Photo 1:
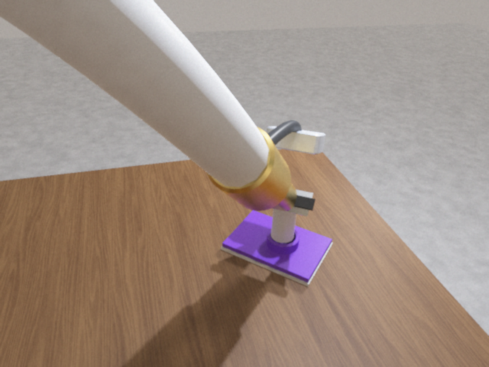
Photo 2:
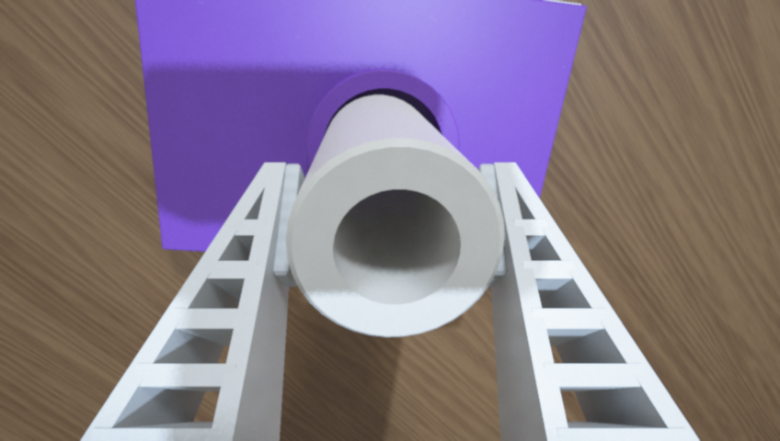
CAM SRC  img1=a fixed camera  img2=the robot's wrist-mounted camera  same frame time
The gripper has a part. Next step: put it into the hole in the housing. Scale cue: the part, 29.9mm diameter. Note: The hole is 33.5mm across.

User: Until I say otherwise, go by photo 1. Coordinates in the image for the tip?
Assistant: (282, 235)
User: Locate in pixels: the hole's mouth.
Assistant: (283, 235)
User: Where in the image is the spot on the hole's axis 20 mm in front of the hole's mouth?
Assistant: (284, 223)
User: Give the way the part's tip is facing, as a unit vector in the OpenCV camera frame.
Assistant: [-0.03, 0.83, 0.55]
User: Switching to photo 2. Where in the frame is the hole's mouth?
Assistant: (383, 151)
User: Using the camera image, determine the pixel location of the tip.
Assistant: (378, 151)
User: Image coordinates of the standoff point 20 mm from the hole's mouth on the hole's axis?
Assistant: (388, 170)
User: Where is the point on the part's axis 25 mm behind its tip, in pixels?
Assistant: (383, 176)
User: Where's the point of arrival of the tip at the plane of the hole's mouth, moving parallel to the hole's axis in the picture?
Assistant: (378, 151)
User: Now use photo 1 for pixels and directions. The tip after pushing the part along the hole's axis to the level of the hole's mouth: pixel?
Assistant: (282, 235)
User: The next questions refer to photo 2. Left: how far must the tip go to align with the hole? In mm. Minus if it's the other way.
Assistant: -1.4
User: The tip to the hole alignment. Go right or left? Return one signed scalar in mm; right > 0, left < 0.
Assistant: 1.4
